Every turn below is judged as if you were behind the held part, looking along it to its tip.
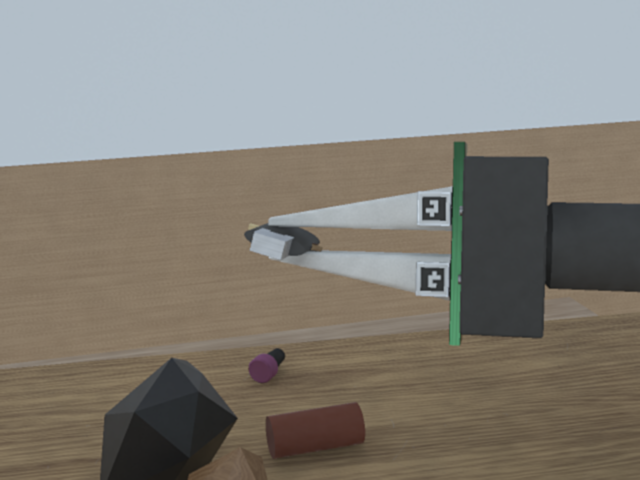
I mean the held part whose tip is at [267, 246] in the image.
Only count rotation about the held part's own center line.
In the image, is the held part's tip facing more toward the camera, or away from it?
toward
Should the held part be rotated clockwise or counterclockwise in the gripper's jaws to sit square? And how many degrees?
clockwise, 15 degrees
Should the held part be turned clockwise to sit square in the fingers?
yes
